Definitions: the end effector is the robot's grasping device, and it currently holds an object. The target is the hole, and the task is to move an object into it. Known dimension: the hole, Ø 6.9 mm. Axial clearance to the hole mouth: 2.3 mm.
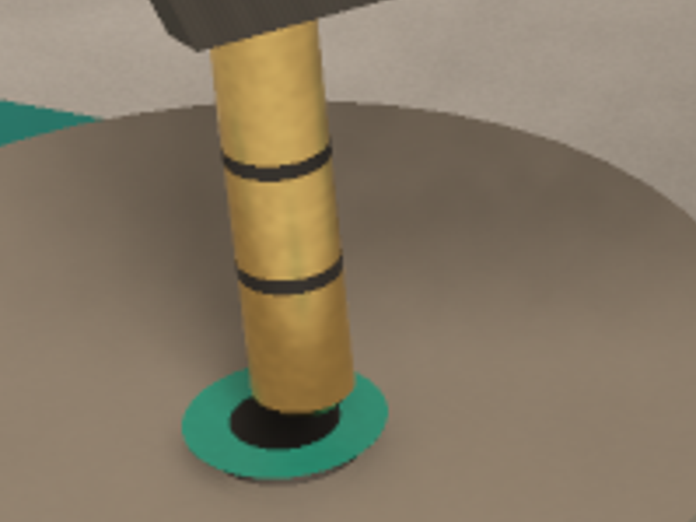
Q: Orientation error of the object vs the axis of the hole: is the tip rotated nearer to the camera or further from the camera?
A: Nearer

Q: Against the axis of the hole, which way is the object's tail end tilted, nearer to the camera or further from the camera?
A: Further

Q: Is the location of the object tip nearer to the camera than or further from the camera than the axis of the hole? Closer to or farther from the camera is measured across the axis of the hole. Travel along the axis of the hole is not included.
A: Nearer
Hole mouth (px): [285, 418]
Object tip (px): [304, 398]
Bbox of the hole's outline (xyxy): [229, 387, 340, 450]
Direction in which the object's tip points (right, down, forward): [0.03, 0.79, 0.61]
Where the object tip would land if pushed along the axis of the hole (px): [308, 429]
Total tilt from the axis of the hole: 2°
